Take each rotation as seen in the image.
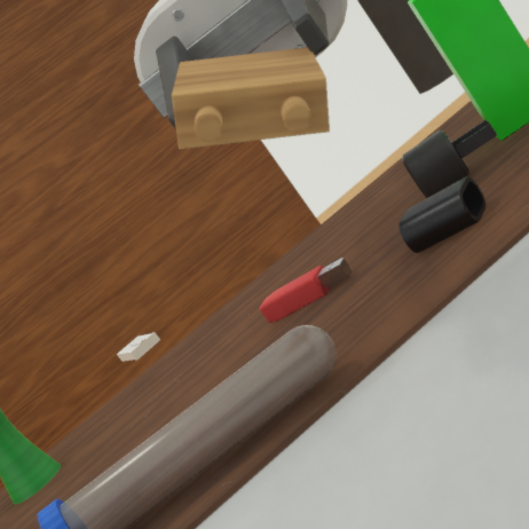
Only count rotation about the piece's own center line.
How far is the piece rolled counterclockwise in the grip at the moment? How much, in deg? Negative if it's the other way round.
-30
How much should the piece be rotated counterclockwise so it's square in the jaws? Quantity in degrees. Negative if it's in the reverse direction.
30
